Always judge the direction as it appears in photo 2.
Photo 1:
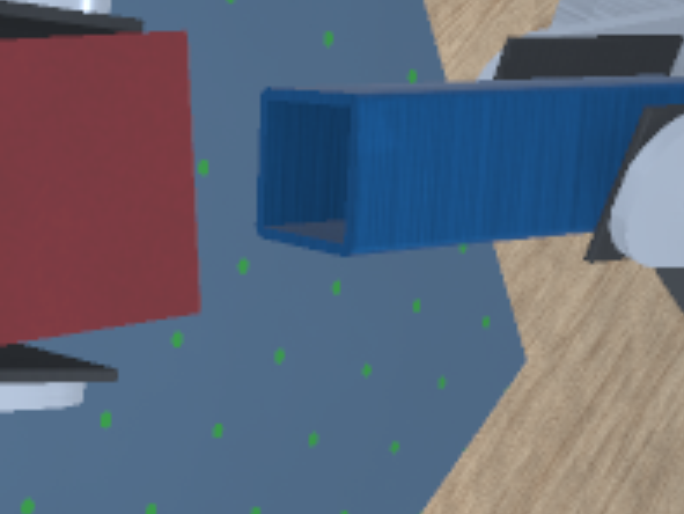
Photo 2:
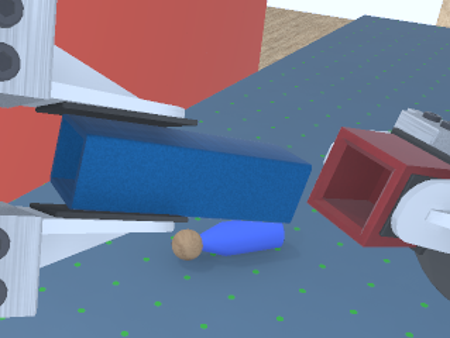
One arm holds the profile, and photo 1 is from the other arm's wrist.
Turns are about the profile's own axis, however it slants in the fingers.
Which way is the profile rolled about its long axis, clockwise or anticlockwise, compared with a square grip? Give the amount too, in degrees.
19° clockwise
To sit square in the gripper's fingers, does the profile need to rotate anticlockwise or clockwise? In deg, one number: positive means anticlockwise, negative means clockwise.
19
